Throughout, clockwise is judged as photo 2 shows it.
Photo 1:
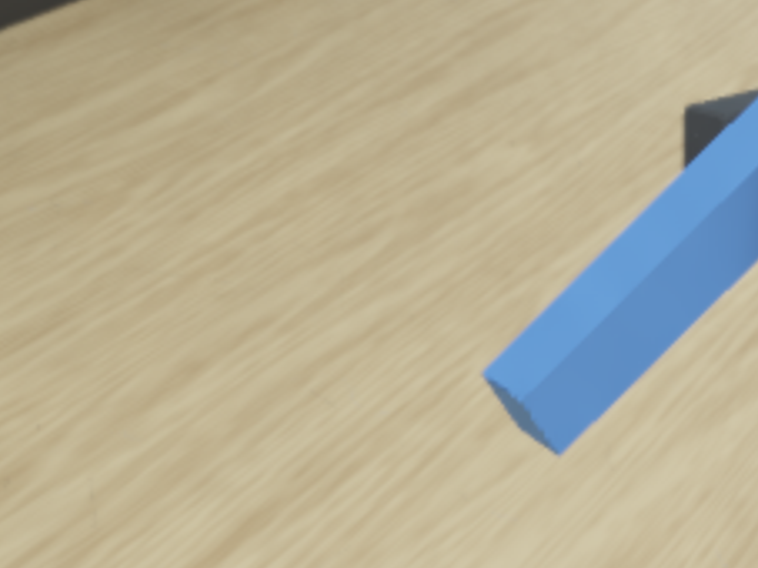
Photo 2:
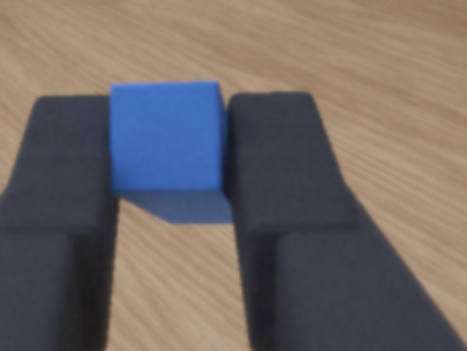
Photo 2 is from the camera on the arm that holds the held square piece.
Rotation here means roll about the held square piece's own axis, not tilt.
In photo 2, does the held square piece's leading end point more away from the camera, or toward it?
away
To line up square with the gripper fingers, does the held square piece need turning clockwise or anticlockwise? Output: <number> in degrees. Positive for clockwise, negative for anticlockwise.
-0.1
